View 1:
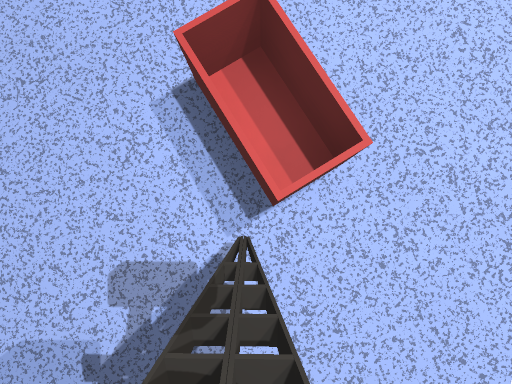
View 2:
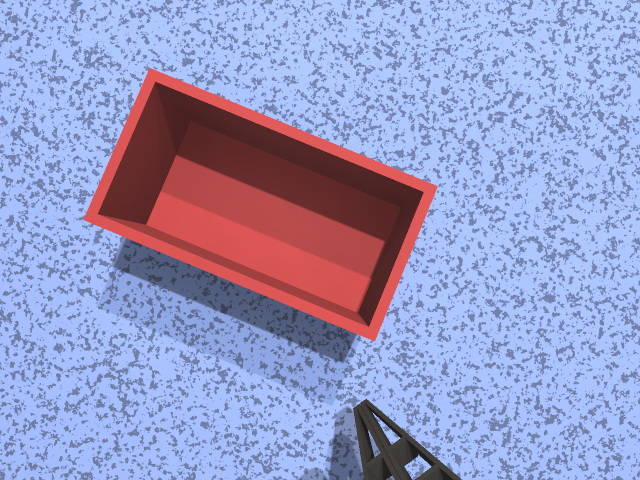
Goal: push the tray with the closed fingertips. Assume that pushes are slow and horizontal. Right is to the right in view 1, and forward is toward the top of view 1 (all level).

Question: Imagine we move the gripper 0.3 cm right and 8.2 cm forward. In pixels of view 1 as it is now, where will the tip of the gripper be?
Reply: [249, 111]

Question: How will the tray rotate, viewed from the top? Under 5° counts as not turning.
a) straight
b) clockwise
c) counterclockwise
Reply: a

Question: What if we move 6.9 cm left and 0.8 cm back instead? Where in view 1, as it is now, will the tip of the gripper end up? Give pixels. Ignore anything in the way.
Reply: [130, 253]

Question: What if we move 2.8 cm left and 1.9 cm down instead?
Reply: [204, 238]

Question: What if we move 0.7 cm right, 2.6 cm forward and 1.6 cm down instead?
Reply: [255, 200]

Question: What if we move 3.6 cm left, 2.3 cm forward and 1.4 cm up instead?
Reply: [180, 202]
